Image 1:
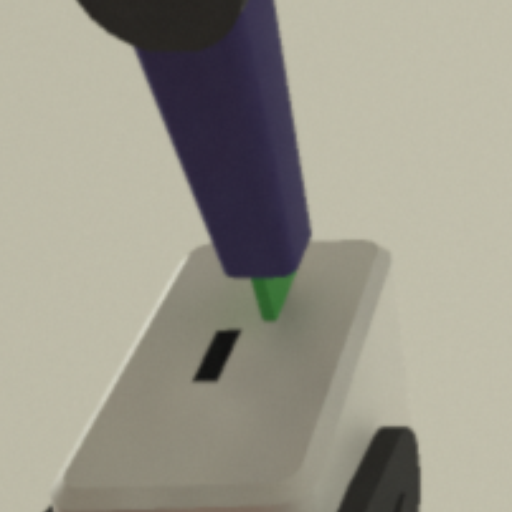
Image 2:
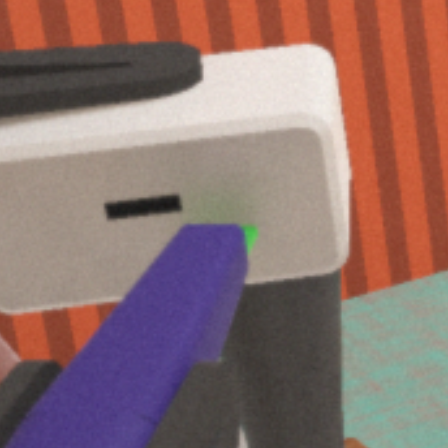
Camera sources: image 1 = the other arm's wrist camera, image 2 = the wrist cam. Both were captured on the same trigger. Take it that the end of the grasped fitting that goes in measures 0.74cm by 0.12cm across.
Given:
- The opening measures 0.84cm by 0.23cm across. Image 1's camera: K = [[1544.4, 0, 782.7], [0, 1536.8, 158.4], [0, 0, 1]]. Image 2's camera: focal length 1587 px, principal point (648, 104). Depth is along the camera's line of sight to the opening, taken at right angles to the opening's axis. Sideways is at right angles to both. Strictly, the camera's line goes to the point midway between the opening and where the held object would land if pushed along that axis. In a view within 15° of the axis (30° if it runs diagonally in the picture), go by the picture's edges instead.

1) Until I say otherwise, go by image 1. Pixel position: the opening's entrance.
(217, 355)
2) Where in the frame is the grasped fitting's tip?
(280, 296)
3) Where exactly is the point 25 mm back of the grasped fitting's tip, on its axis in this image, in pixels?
(220, 75)
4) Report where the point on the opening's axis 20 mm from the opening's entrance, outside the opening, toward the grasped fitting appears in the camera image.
(180, 156)
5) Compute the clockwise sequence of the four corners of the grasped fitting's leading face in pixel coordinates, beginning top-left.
(284, 271), (297, 271), (276, 322), (263, 322)
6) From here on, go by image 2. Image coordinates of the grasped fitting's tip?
(225, 229)
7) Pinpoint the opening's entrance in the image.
(143, 207)
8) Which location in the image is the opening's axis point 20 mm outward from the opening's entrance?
(119, 295)
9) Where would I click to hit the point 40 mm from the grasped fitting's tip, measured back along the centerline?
(118, 424)
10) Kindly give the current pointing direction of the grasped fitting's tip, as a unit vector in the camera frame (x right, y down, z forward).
[0.00, -0.37, 0.93]
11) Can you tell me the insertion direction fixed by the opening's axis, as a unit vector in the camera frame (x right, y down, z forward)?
[-0.17, -0.39, 0.90]
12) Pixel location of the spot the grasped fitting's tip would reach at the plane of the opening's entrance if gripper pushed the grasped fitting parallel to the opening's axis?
(226, 226)
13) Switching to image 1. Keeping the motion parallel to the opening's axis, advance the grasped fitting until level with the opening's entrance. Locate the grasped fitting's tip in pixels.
(281, 303)
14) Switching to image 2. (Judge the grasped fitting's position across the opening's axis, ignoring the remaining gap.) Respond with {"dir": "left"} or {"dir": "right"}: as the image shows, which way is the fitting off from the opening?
{"dir": "right"}
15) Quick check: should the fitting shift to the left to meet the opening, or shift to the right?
It should shift to the left.
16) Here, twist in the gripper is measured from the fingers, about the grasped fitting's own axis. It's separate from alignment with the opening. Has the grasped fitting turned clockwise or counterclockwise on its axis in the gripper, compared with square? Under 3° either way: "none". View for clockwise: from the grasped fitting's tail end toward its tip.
none
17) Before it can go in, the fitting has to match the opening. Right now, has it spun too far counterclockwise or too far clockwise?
clockwise
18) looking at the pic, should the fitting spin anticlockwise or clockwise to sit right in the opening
anticlockwise
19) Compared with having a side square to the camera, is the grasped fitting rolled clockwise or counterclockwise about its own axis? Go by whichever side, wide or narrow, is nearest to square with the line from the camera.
counterclockwise
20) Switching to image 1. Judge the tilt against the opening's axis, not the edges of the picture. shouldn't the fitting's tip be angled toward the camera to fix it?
yes
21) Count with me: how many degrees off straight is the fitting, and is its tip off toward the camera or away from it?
8 degrees, away from the camera.
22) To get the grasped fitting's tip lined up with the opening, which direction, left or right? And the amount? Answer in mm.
left, 6.3 mm
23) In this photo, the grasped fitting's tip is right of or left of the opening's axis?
right
